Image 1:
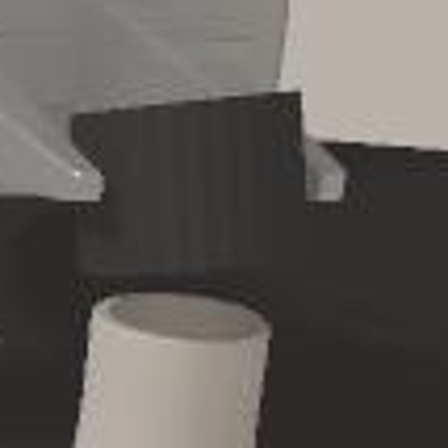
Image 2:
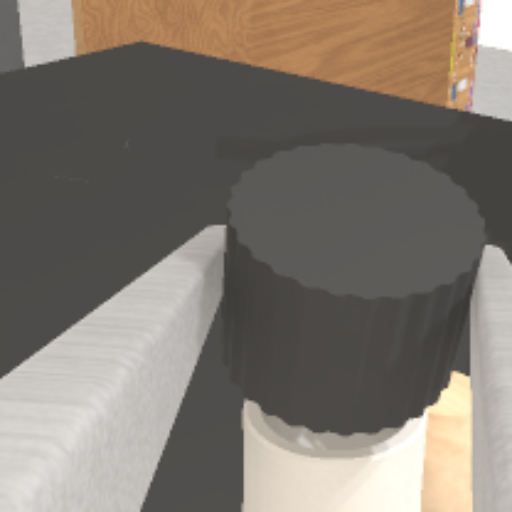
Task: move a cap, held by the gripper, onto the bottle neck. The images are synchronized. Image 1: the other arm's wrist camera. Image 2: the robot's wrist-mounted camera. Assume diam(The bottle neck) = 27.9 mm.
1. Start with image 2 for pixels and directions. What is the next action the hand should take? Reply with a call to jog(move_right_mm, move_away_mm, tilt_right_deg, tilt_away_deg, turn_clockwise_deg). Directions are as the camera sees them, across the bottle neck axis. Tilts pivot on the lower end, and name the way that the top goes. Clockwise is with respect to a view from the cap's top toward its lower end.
jog(-0.1, -1.7, -5, 13, 0)
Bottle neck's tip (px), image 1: (180, 316)
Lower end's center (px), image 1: (192, 262)
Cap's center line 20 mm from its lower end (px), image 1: (184, 133)
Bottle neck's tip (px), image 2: (336, 404)
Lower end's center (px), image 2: (339, 346)
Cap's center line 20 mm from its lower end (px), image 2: (355, 240)
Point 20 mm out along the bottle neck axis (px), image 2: (340, 286)
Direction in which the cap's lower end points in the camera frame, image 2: [-0.17, 0.79, 0.60]
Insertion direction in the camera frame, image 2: [-0.07, 0.91, 0.41]
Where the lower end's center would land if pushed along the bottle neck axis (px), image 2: (337, 398)
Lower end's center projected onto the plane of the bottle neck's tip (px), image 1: (185, 319)
